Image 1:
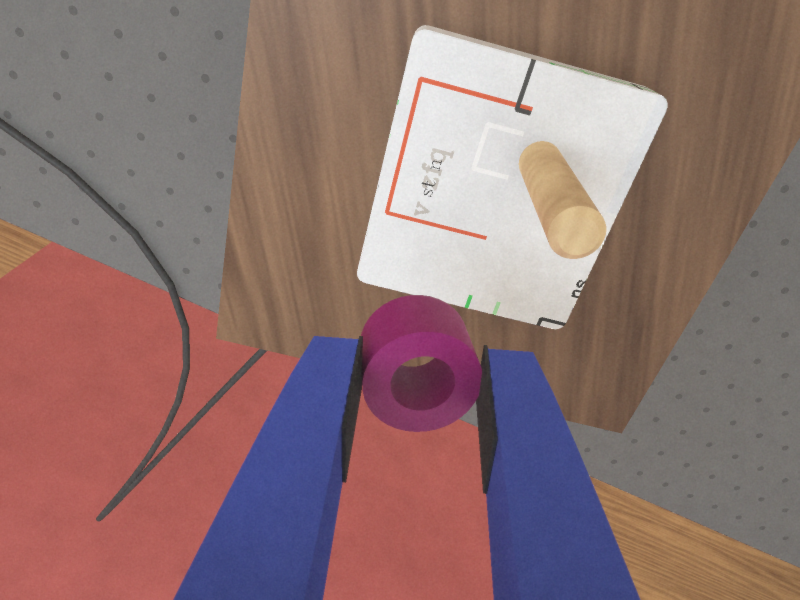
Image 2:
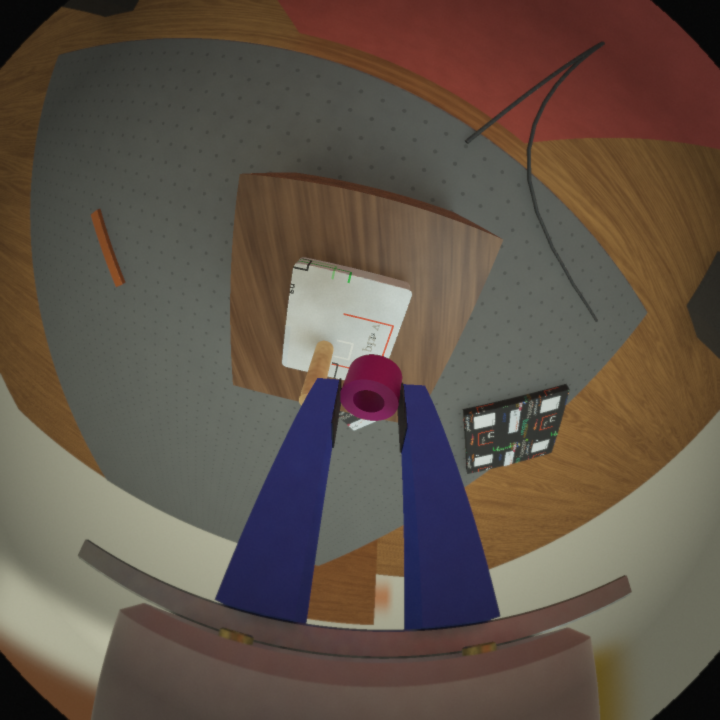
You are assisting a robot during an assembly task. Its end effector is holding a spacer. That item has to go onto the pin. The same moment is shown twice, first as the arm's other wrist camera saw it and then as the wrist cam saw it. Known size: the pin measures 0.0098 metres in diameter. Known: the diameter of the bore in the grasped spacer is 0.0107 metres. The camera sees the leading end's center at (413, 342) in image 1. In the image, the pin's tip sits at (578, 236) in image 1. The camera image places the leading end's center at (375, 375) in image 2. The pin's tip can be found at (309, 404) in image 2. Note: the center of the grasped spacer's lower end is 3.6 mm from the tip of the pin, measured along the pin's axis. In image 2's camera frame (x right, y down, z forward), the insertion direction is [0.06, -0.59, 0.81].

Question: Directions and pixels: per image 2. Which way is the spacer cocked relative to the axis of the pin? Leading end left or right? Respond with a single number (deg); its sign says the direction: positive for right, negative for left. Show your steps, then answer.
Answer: Leading end at (375, 375)
10 mm back along its center line: (370, 394)
If it were straight, that would be at (374, 394)
The difference has a component of 4.1 px left
At about 2.96 px/mm, that's 4.1 / 2.96 = 1.4 mm
Its back end leans asin(1.4 / 10) = 8° that way, so its leading end points right
Answer: 8
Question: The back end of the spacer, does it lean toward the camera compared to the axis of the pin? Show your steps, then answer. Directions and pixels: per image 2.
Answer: If it were straight, the spacer would be seen about 39° from end-on
It's seen about 43° from end-on
Its back end leans 43 - 39 = 4° away from the camera, so its leading end points toward the camera
Answer: No
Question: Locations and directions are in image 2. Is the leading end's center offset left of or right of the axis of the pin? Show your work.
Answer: Leading end at (375, 375), pin at (309, 404)
Gap along the axis ≈ 3.6 mm
Pushed straight on, it lands at (375, 369)
Its miss has a component of 59.5 px right
Scale that way ≈ 2.52 px/mm
Offset = 59.5 / 2.52 = 23.6 mm
Answer: Right
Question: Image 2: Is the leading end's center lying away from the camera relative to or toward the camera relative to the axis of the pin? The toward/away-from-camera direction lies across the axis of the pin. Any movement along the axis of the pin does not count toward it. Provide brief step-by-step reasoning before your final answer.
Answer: Image 2: leading end at (375, 375), pin at (309, 404)
Image 1: leading end at (413, 342), pin at (578, 236)
Let g be the gap along the axis, d the offset away from image 2's camera, and s the offset to the right in image 2
s ≈ 23.6 mm
In image 2 it looks -16.1 mm out along the axis: 0.73 g + 0.68 d - 0.09 s = -16.1
In image 1 it looks 3.7 mm out along the axis: 0.46 g - 0.66 d - 0.6 s = 3.7
Solving: g = 3.7 mm, d = -24.5 mm
Answer: Toward
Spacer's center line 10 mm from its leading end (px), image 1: (420, 373)
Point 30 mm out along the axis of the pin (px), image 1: (629, 334)
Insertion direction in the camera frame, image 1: [0.06, -0.50, 0.86]
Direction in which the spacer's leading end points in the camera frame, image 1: [-0.09, -0.45, 0.89]
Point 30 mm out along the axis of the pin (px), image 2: (294, 463)
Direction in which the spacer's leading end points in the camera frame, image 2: [0.21, -0.62, 0.76]
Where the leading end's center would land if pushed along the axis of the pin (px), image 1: (414, 331)
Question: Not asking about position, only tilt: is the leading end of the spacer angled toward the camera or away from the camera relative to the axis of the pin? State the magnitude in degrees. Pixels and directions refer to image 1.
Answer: Away, 1 deg
